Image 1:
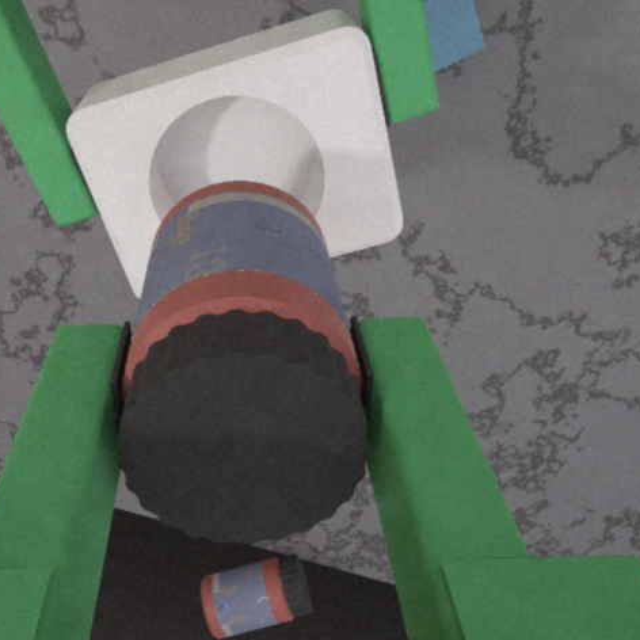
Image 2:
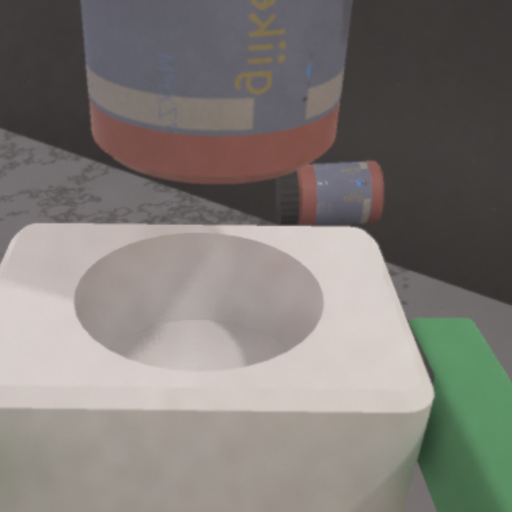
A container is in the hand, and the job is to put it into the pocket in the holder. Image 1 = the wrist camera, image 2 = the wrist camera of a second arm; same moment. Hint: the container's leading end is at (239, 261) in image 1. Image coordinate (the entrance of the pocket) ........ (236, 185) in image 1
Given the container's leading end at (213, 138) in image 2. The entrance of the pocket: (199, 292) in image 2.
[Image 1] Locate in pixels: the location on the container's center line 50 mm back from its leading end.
(242, 390)
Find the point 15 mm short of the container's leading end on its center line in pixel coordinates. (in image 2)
(215, 47)
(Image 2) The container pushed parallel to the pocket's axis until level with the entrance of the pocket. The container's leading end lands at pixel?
(211, 268)
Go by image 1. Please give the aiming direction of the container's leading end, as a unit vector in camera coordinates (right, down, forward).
[0.00, -0.53, 0.85]
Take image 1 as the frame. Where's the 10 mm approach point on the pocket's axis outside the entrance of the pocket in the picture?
(237, 199)
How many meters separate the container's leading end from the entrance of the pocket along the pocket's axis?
0.0259 m
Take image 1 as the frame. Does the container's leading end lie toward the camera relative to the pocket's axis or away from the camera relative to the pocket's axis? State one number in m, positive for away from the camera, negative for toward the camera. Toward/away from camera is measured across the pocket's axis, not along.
+0.0089
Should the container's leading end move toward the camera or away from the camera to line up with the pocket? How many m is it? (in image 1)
toward, 0.0089 m
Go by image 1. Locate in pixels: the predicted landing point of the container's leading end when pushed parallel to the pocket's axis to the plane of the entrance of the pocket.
(237, 217)
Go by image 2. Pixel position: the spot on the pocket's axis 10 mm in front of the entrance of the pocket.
(199, 244)
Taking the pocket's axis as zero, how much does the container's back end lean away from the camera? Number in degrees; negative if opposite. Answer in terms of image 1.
0
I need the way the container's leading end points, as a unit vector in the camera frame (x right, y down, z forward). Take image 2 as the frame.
[-0.01, 0.81, 0.59]
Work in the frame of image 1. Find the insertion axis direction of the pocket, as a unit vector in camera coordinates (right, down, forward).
[0.00, -0.53, 0.85]
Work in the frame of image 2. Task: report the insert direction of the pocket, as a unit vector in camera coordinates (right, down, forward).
[-0.01, 0.81, 0.59]
